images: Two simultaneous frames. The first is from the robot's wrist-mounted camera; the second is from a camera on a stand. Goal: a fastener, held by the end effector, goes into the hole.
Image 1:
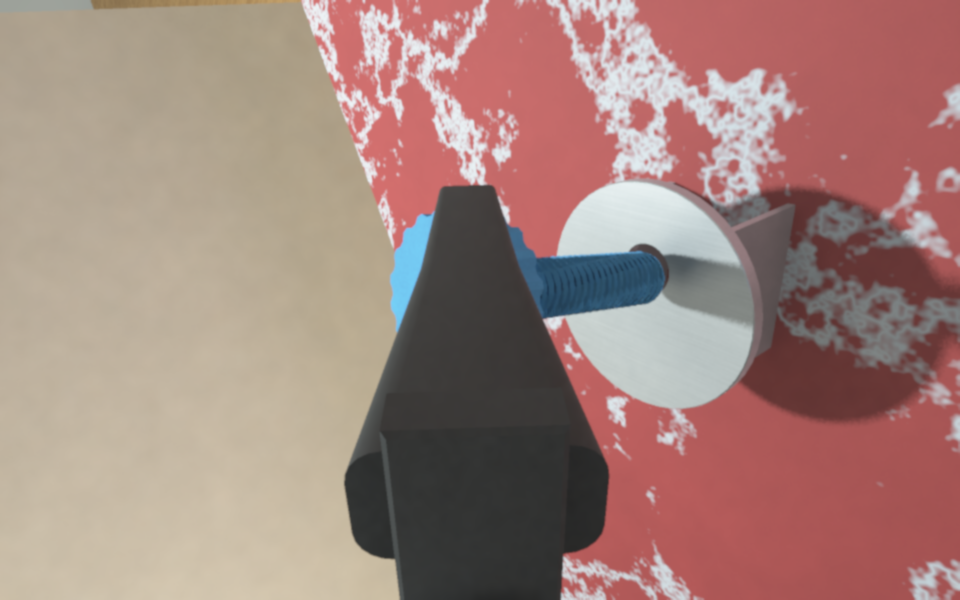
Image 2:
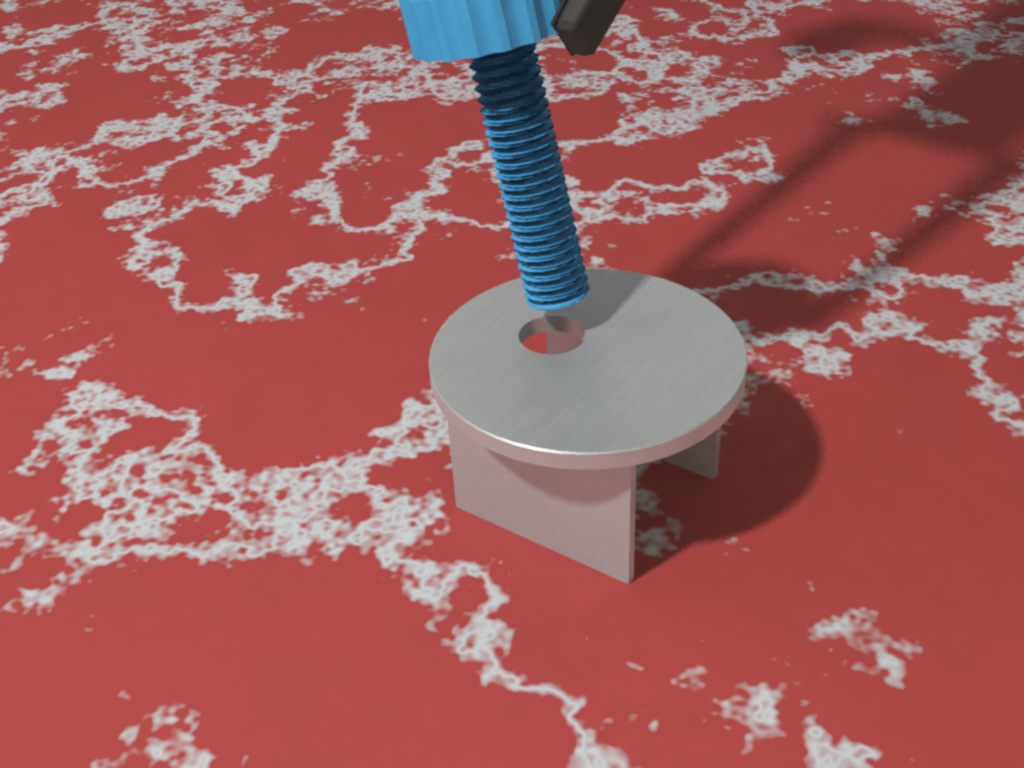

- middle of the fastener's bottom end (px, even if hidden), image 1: (642, 277)
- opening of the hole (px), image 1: (646, 269)
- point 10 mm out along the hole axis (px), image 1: (629, 276)
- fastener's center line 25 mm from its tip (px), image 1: (600, 282)
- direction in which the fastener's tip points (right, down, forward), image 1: [0.76, -0.08, 0.65]
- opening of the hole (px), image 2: (552, 334)
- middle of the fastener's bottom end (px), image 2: (558, 296)
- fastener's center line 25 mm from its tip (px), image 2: (540, 220)
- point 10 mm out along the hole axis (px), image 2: (551, 307)
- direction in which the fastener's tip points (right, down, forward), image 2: [0.23, 0.86, 0.45]
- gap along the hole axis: 10 mm
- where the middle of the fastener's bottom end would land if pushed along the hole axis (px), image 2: (559, 324)
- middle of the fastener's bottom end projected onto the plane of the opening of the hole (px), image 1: (659, 270)

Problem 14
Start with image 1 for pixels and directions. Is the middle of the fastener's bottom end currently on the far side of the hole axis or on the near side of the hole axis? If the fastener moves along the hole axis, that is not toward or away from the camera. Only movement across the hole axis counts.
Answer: near side

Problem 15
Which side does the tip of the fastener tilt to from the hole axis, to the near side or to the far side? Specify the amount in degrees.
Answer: 9° to the far side

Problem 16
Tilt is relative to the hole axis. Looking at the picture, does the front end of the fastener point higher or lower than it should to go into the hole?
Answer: lower

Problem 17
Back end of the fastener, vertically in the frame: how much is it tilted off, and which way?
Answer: 10°, up
